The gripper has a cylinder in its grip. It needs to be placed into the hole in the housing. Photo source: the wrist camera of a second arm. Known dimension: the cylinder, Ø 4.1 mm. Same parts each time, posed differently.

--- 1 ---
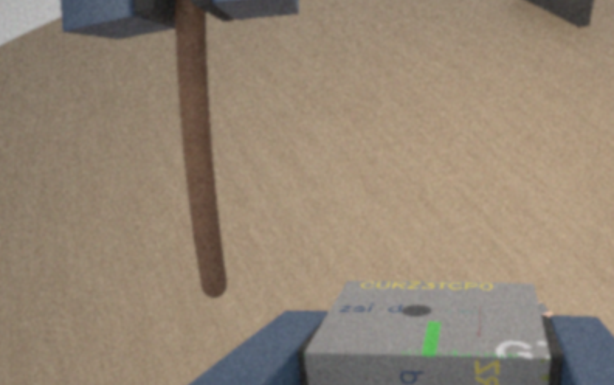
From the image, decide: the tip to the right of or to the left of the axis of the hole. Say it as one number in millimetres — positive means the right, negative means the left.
-31

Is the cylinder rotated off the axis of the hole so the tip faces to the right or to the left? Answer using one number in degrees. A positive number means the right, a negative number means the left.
-1

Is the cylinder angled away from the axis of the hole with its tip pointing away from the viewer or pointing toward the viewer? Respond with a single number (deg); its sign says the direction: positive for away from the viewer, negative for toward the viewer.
+5
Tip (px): (216, 296)

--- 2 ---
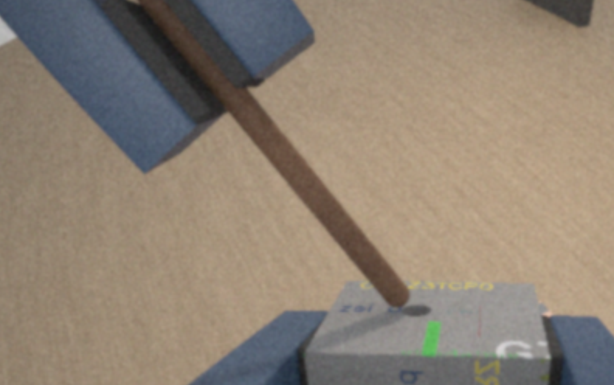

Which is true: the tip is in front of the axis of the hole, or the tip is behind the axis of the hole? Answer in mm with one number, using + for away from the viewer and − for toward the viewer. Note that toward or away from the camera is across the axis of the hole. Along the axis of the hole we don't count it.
0

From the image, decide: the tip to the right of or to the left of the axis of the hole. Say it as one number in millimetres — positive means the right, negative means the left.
-2

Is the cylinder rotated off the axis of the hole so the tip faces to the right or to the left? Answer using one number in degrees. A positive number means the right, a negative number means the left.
+34

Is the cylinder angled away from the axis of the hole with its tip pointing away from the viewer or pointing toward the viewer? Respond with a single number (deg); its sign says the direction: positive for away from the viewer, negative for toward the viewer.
+5
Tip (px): (404, 303)

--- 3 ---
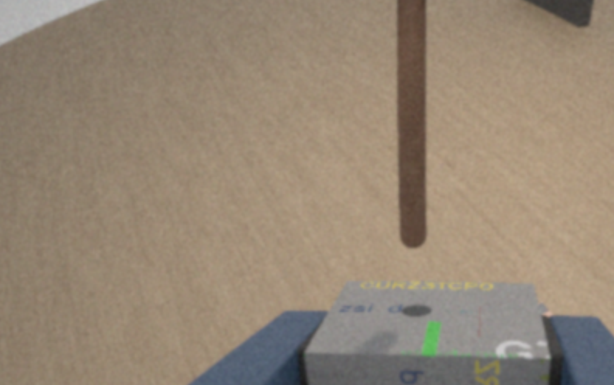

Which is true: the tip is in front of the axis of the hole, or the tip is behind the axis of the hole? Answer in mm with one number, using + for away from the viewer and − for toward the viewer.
0

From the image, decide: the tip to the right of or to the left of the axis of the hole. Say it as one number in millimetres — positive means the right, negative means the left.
0

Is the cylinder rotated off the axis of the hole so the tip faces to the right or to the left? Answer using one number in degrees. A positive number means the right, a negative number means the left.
0

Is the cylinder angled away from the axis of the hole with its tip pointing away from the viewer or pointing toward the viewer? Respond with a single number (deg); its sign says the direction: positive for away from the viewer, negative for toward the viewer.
0
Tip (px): (413, 247)
